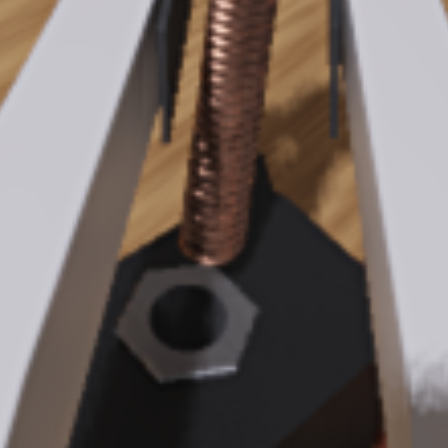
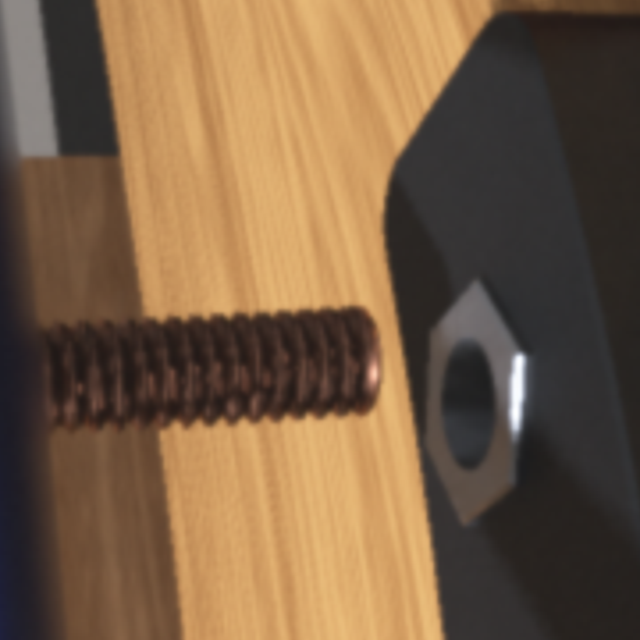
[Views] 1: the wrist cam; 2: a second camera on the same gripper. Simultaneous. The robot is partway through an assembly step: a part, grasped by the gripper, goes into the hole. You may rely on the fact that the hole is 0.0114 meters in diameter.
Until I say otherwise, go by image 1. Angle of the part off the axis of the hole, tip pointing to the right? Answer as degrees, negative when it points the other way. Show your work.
Tip at (211, 240)
30 mm back along its center line: (234, 67)
If it were straight, that would be at (242, 69)
The difference has a component of 8.1 px to the left
At about 7.05 px/mm, that's 8.1 / 7.05 = 1.1 mm
Its rear end leans asin(1.1 / 30) = 2° that way, so its tip points to the right
=> 2
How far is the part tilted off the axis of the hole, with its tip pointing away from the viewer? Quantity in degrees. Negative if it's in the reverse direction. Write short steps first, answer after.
If it were straight, the part would be seen about 46° from end-on
It's seen about 46° from end-on
Its rear end leans 46 - 46 = 0°
=> 0
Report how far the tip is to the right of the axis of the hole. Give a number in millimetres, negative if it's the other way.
1.3
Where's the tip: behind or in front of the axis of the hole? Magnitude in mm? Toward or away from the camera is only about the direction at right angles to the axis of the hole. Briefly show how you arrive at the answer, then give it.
Image 1: tip at (211, 240), hole at (188, 317)
Image 2: tip at (364, 360), hole at (467, 403)
Let g be the gap along the axis, d the offset away from image 1's camera, and s the offset to the right in image 1
s ≈ 1.3 mm
In image 1 it looks 9.8 mm out along the axis: 0.68 g + 0.73 d = 9.8
In image 2 it looks 9.0 mm out along the axis: 0.91 g + 0.37 d - 0.2 s = 9.0
Solving: g = 7.6 mm, d = 6.4 mm
=> Behind, 6.4 mm
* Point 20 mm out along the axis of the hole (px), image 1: (208, 204)
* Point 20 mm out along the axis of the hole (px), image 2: (245, 413)
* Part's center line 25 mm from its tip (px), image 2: (82, 376)
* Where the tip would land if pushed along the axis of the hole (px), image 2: (442, 357)
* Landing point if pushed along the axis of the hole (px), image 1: (203, 281)
